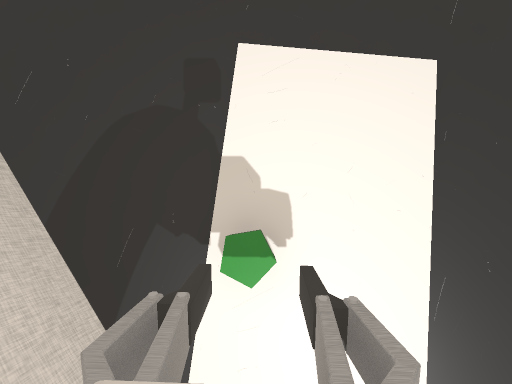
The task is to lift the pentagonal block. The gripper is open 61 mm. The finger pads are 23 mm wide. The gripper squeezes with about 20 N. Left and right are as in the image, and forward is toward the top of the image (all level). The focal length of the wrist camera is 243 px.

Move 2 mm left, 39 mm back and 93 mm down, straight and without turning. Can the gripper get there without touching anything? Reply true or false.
false

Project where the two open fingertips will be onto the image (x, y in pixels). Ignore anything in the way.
[227, 297] and [285, 299]

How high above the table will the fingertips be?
-35 mm

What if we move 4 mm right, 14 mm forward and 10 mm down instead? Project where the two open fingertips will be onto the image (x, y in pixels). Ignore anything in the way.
[219, 257] and [302, 258]

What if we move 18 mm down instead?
[216, 274] and [296, 275]

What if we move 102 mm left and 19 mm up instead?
[46, 284] and [140, 287]
